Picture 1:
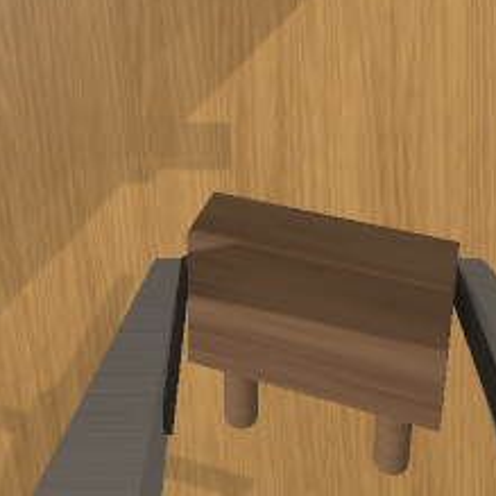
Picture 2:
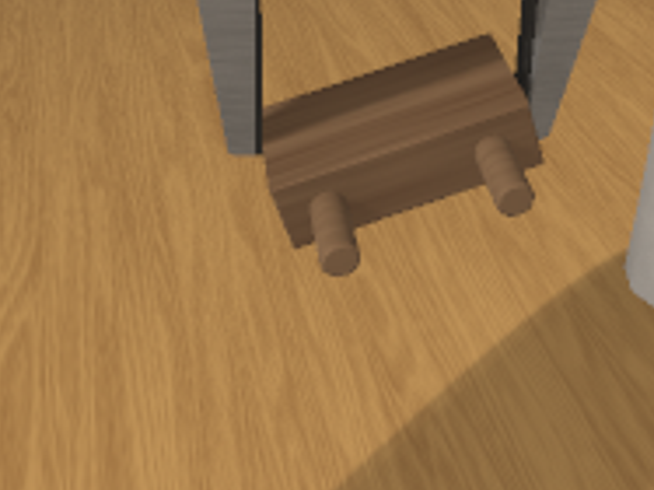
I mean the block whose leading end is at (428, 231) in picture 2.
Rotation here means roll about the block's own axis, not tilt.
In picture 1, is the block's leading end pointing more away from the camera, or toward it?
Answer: away
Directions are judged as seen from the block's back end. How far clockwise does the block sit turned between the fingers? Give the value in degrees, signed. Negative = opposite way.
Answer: 18.4
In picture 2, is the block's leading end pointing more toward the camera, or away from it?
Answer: toward
